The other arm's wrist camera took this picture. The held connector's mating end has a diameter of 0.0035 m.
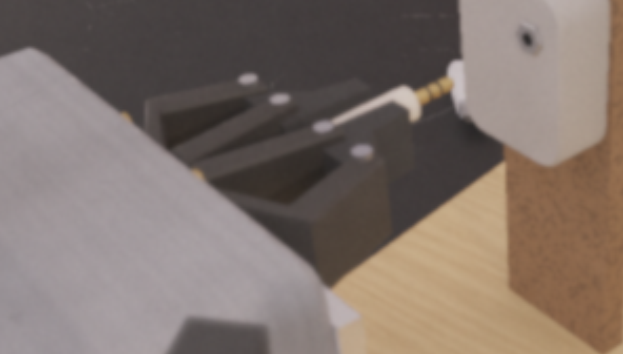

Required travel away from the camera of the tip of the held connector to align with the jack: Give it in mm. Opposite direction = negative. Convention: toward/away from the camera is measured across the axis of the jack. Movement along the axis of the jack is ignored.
-1.3
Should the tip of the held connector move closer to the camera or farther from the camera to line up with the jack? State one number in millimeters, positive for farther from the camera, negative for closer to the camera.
-1.3
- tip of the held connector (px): (451, 82)
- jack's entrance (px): (527, 39)
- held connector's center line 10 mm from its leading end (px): (421, 97)
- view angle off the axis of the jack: 53°
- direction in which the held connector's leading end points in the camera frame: [0.78, -0.43, 0.46]
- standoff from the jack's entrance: 26.2 mm
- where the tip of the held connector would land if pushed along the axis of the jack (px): (527, 47)
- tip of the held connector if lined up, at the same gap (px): (451, 74)
